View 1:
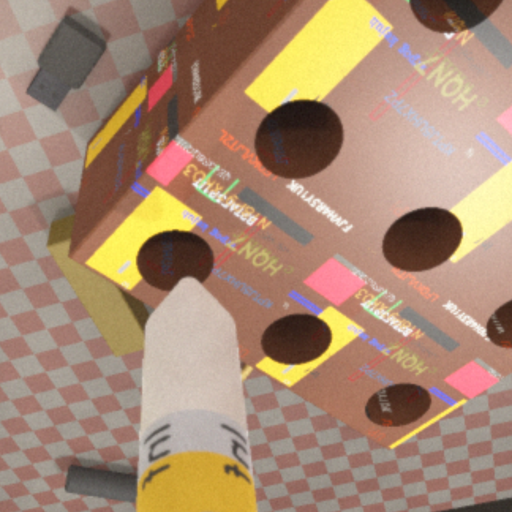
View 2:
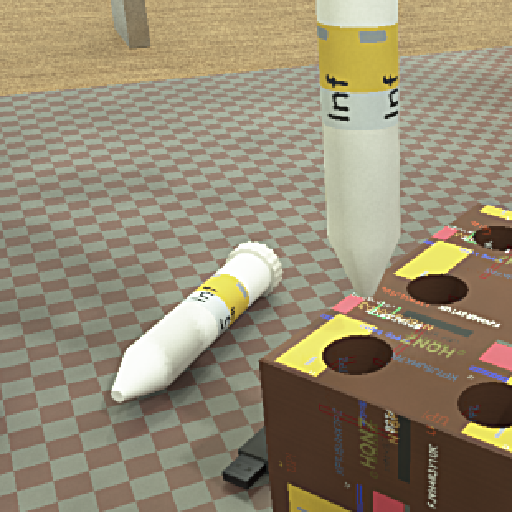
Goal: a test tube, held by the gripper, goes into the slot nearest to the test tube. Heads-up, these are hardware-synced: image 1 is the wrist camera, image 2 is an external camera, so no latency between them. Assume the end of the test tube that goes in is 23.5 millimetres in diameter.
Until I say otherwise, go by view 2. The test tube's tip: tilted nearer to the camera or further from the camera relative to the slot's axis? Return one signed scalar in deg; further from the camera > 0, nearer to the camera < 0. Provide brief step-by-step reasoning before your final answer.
If it were straight, the test tube would be seen about 60° from end-on
It's seen about 63° from end-on
Its rear end leans 63 - 60 = 3° further from the camera, so its tip points nearer to the camera
Final answer: -3
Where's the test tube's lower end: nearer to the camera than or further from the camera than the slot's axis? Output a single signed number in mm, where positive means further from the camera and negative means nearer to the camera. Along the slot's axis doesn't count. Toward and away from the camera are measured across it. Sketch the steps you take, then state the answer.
View 2: tip at (365, 293), slot at (357, 354)
View 1: tip at (188, 285), slot at (175, 261)
Let g be the gap along the axis, d the offset away from view 2's camera, and s the offset to the right in view 2
s ≈ 3.2 mm
In view 2 it looks 20.1 mm out along the axis: 0.83 g + 0.56 d = 20.1
In view 1 it looks 6.8 mm out along the axis: 0.61 g - 0.79 d + 0.06 s = 6.8
Solving: g = 19.6 mm, d = 6.8 mm
Final answer: 6.8
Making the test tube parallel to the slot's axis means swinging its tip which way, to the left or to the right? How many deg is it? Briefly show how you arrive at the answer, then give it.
Tip at (365, 293)
50 mm back along its center line: (361, 150)
If it were straight, that would be at (363, 153)
The difference has a component of 1.4 px to the left
At about 3.26 px/mm, that's 1.4 / 3.26 = 0.4 mm
Its rear end leans asin(0.4 / 50) = 0° that way
Final answer: 0°
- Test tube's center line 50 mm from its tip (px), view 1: (193, 415)
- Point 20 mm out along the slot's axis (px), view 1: (175, 304)
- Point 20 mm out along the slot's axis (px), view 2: (356, 303)
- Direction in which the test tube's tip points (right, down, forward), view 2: [-0.03, 0.91, 0.41]
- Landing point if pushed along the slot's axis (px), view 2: (366, 342)
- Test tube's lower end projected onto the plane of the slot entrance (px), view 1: (187, 244)
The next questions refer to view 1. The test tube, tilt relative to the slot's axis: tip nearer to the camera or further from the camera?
Further
